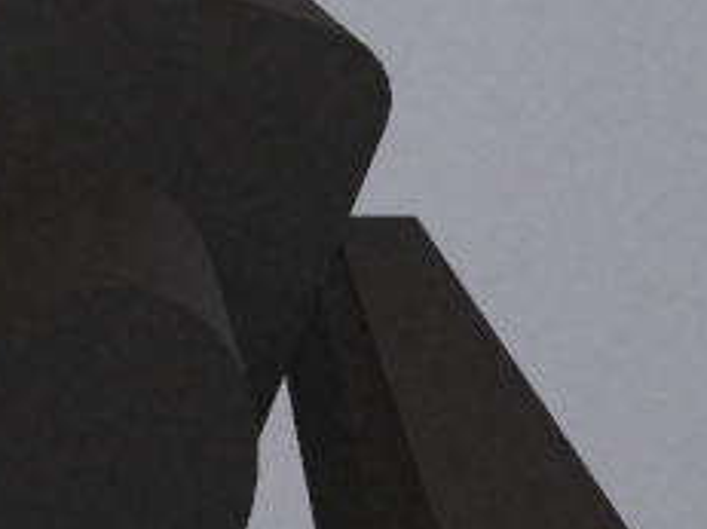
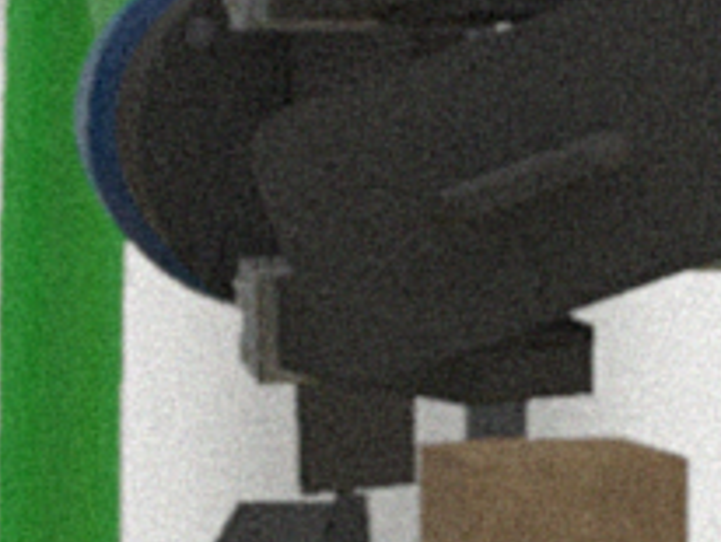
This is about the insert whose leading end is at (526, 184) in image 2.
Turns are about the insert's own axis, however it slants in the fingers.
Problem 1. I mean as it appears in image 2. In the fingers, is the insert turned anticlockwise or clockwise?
anticlockwise
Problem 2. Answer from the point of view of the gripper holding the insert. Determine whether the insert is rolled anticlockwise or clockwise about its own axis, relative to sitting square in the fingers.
clockwise
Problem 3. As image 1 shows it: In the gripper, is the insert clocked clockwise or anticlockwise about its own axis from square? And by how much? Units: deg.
19° clockwise
